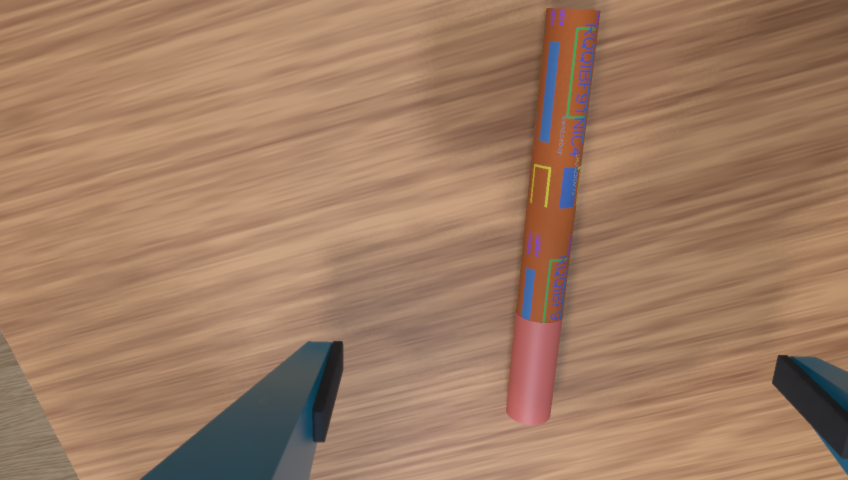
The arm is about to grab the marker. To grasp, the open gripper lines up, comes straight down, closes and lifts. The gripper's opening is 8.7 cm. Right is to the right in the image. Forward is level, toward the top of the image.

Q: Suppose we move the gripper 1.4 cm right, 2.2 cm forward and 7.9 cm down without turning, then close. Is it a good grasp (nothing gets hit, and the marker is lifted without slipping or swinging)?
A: No.

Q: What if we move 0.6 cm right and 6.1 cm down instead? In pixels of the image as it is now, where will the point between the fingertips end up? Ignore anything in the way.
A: (542, 259)

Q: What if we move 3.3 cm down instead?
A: (534, 296)

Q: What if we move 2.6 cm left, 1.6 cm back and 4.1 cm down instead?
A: (429, 341)

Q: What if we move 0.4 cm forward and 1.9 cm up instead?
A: (579, 394)

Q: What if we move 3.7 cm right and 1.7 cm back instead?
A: (731, 434)

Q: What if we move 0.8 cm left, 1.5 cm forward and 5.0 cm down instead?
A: (498, 218)

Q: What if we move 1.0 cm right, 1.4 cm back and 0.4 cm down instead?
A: (599, 411)
